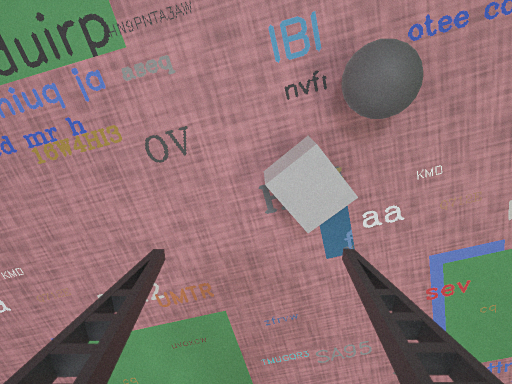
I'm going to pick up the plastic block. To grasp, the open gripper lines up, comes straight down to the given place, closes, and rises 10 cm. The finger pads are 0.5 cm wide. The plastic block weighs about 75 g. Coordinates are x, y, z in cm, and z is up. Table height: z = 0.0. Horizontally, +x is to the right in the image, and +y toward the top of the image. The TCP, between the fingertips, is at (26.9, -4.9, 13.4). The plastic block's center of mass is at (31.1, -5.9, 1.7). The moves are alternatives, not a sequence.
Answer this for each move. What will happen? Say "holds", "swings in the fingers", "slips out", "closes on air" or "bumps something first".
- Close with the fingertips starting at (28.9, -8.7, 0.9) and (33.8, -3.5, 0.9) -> holds
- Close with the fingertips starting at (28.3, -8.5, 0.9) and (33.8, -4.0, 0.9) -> holds
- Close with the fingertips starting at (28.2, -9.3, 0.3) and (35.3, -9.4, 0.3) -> slips out
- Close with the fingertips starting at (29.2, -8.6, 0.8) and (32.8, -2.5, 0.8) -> holds
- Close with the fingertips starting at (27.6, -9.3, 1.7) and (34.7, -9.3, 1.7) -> slips out
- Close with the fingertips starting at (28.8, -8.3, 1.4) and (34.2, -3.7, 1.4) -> holds
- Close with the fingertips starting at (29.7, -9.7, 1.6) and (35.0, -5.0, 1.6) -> holds
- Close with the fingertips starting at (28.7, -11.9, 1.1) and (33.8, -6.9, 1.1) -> bumps something first
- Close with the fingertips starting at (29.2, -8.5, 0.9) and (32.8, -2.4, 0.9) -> holds
